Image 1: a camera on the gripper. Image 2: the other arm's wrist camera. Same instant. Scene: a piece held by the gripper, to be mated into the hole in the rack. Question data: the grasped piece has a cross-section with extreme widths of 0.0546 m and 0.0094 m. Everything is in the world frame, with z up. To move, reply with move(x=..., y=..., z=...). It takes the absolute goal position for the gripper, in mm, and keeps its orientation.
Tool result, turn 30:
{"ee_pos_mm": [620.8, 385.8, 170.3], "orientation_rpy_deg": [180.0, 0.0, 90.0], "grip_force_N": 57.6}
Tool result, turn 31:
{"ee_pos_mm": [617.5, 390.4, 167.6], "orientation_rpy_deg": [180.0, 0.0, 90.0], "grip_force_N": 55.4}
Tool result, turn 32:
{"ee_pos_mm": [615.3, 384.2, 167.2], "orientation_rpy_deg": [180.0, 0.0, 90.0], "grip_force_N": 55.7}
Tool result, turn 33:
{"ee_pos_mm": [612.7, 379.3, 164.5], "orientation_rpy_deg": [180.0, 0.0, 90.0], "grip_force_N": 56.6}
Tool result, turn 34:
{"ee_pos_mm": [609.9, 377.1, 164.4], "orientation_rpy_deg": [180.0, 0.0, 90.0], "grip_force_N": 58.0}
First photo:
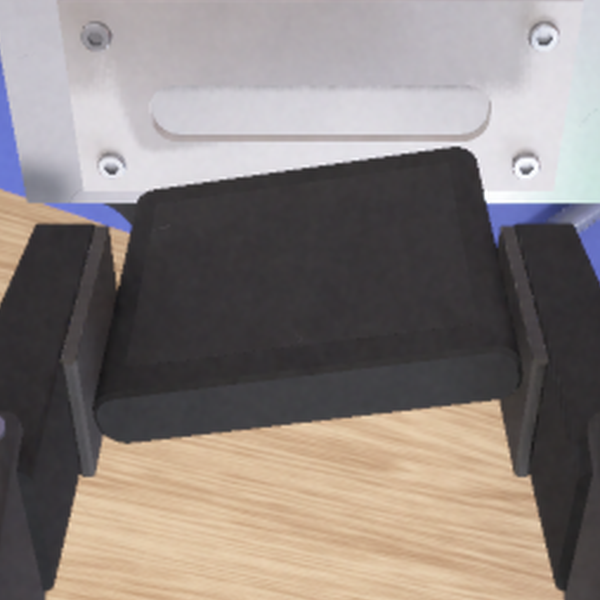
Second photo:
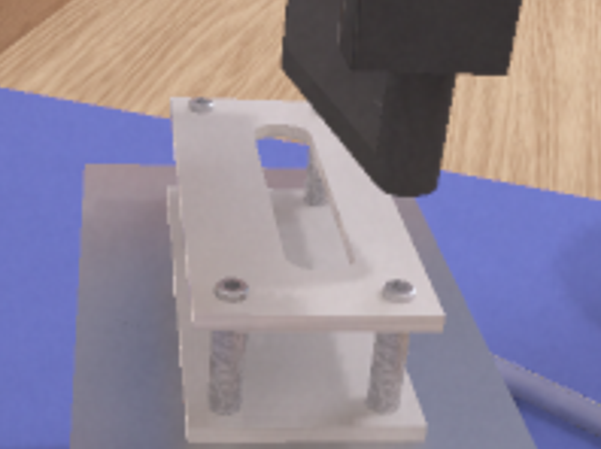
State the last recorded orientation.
[180.0, 0.0, 90.0]
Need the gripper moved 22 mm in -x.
move(x=587.9, y=377.1, z=164.4)
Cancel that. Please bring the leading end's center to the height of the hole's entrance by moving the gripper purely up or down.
move(x=609.9, y=377.1, z=151.9)
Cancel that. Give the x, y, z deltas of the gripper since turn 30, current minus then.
[-10.9, -8.7, -5.9]
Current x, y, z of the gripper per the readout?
[609.9, 377.1, 164.4]
